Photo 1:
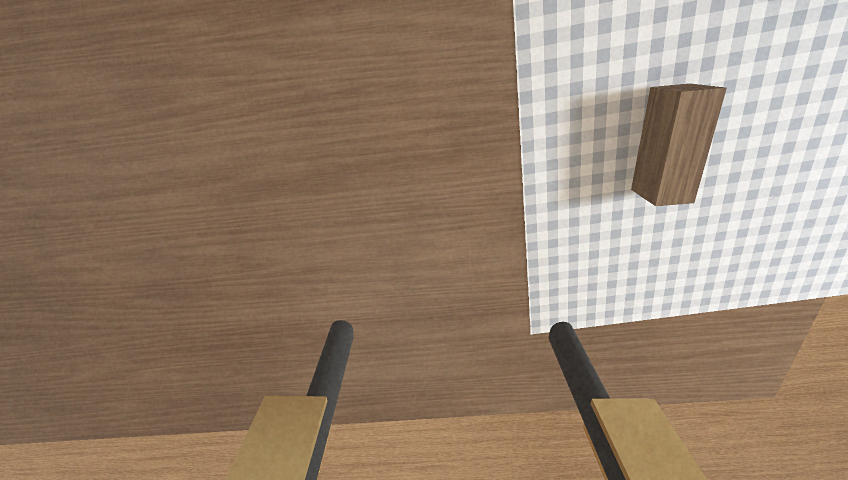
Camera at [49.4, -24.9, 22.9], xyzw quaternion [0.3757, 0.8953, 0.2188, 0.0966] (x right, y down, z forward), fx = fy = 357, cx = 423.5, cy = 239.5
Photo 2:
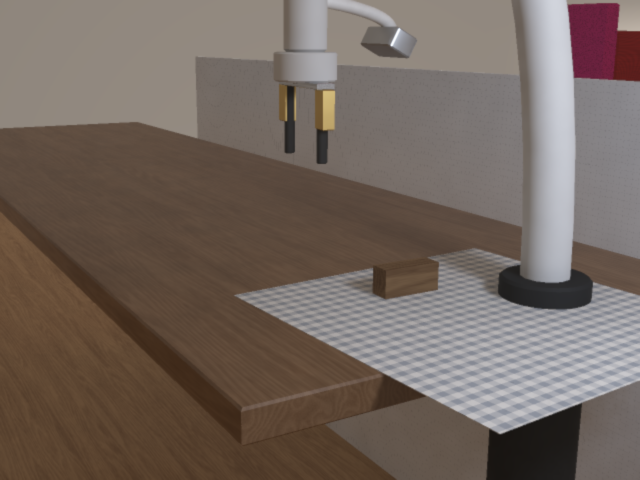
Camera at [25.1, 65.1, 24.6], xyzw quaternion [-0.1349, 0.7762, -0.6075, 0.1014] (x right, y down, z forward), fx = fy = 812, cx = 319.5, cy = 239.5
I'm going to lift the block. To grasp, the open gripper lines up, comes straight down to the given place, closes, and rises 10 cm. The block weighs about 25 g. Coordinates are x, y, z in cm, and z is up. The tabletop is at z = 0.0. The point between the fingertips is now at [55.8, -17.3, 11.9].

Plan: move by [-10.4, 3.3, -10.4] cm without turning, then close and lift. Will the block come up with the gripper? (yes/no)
no

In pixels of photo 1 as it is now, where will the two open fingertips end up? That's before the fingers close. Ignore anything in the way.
[540, 143] and [672, 143]

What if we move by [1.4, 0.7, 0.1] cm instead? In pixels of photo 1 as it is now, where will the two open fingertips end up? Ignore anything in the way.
[344, 358] and [531, 359]

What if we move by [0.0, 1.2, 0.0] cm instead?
[376, 345] and [566, 347]
